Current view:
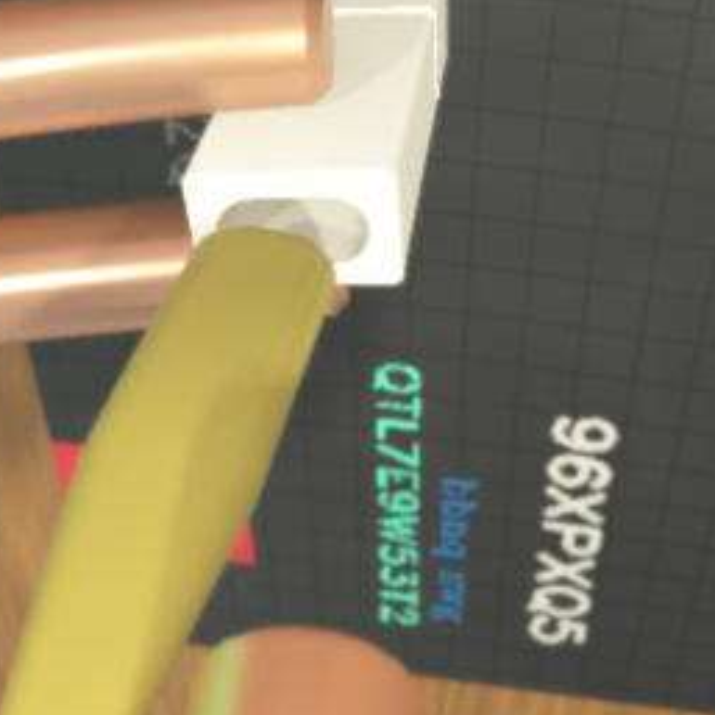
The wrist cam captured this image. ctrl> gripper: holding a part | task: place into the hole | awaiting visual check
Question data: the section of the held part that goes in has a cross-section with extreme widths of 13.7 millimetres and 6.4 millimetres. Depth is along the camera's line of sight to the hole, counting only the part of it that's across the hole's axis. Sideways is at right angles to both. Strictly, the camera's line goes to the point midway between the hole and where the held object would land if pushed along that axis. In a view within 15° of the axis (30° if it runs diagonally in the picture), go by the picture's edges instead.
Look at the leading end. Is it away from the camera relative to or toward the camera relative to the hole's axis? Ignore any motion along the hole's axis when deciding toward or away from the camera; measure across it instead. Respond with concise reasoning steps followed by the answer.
Leading end at [274, 248], hole at [292, 231]
Gap along the axis ≈ 1.4 mm
Pushed straight in, it lands at [277, 239]
Its miss has a component of 12.2 px away from the camera
Scale that way ≈ 8.51 px/mm
Offset = 12.2 / 8.51 = 1.4 mm
Answer: away

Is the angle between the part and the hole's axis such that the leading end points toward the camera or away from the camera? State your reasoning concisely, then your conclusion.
If it were straight, the part would be seen about 36° from end-on
It's seen about 30° from end-on
Its rear end leans 36 - 30 = 6° toward the camera, so its leading end points away from the camera
Answer: away

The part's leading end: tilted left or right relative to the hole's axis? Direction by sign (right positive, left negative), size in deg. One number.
4

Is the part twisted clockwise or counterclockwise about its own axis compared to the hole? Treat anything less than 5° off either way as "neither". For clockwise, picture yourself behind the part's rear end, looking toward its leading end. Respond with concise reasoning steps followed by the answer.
Across its leading end, its midline runs from [232, 239] to [316, 256]
Matched to the hole, that would run from [232, 248] to [316, 248]
So it's rolled about 13° clockwise
Answer: clockwise

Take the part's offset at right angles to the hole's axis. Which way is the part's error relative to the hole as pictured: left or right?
Left

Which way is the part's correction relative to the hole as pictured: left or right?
Right

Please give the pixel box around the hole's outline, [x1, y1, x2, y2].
[216, 196, 371, 264]

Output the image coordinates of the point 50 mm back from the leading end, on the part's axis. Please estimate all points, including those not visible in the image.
[112, 609]

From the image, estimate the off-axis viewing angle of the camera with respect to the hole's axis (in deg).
35°

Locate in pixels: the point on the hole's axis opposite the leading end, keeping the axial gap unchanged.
[290, 239]

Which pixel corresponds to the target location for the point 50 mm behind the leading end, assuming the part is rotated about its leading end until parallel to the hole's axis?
[153, 672]

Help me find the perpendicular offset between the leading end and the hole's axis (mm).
1.9 mm
